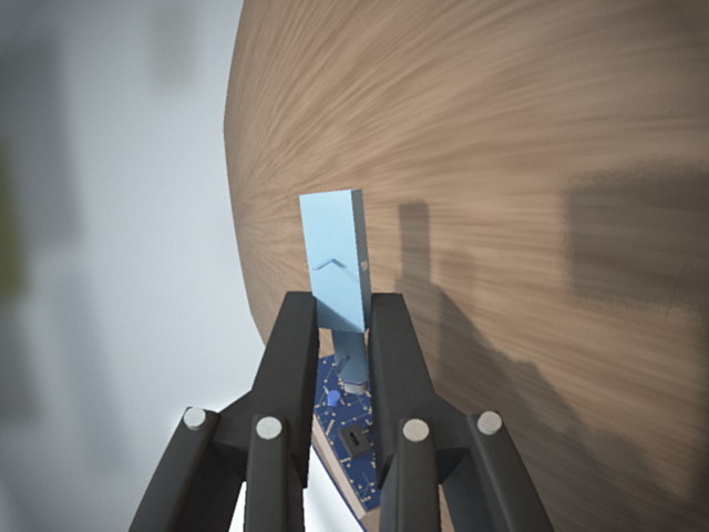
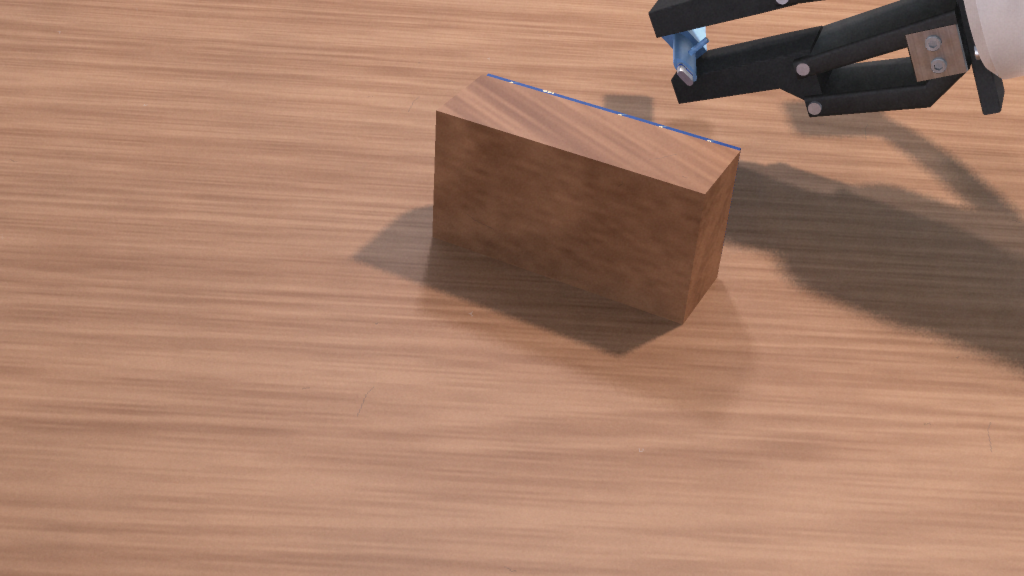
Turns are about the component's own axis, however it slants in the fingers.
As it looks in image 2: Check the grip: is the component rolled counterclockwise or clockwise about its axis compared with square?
counterclockwise
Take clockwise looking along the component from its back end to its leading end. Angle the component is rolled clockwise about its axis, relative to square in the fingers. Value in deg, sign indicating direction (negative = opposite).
23
